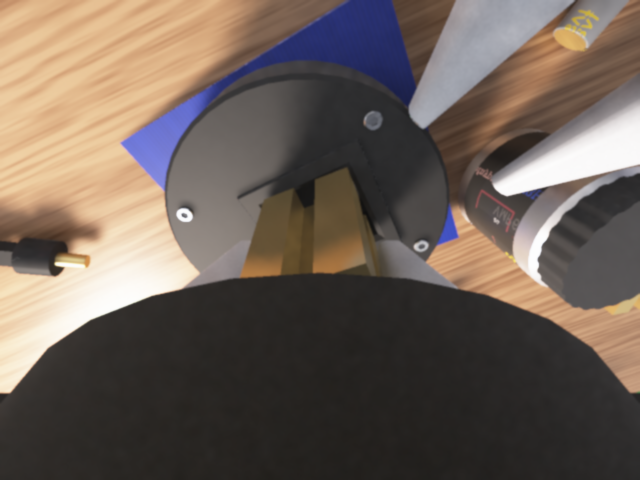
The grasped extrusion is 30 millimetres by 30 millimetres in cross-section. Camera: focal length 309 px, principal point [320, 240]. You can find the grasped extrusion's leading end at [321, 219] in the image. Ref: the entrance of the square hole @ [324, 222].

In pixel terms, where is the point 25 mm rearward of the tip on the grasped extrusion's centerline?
[322, 264]
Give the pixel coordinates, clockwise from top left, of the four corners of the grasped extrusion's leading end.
[264, 199], [347, 167], [374, 238], [300, 262]
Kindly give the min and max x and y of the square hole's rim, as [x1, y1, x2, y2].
[265, 169, 378, 264]
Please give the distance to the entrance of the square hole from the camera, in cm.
11.3 cm
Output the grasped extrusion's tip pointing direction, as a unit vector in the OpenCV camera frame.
[0.00, -0.57, 0.82]
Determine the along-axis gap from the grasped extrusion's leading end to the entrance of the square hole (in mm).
2 mm
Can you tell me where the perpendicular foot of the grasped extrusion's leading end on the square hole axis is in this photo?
[324, 225]
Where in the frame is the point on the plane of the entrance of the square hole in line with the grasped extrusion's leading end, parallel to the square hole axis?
[321, 216]
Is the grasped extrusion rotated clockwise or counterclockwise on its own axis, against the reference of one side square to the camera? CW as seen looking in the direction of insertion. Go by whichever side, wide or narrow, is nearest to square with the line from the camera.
Counterclockwise
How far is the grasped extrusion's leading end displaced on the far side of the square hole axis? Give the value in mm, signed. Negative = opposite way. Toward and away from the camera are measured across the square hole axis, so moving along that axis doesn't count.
-3
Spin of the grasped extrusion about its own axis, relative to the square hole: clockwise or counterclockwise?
Clockwise
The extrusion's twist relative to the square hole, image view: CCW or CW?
CW
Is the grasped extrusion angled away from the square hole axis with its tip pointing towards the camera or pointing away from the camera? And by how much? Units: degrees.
Away, 3 degrees
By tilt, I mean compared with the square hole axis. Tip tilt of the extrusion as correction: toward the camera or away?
As correction, the tip should be tilted 3° toward the camera.
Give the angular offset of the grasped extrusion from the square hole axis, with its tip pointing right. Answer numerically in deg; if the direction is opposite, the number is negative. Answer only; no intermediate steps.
1
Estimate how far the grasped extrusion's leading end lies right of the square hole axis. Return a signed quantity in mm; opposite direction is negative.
-1
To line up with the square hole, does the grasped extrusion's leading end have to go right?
Yes
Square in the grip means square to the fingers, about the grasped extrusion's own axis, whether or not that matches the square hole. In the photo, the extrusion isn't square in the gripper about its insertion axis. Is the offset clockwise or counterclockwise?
Counterclockwise
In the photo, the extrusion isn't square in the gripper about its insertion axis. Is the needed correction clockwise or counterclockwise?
Clockwise
